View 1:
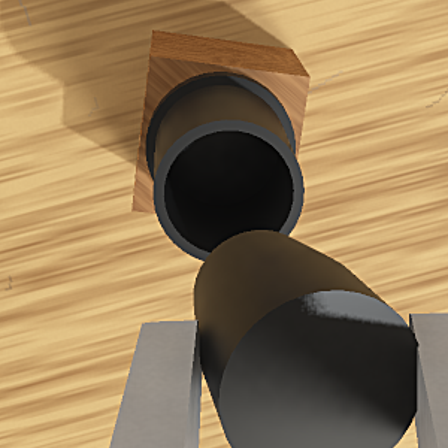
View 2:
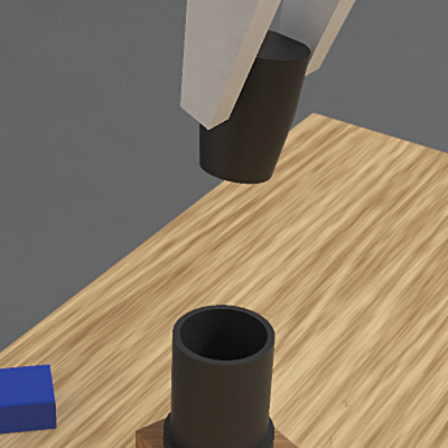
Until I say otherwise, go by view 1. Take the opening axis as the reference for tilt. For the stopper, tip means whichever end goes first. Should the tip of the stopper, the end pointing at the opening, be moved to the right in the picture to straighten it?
Yes
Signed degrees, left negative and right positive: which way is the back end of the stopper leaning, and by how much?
+10°
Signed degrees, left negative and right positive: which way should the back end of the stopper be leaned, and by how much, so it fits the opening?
-10°
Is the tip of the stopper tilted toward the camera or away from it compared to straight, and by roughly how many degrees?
Toward the camera, 2°
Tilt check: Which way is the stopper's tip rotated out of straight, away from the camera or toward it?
The tip is rotated 2° toward the camera.
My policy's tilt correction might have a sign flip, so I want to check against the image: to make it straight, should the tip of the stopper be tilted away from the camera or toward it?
The tip should be tilted away from the camera.
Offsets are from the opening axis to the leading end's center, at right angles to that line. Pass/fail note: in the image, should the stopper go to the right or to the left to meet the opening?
To the left
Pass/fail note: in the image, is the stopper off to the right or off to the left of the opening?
Off to the right
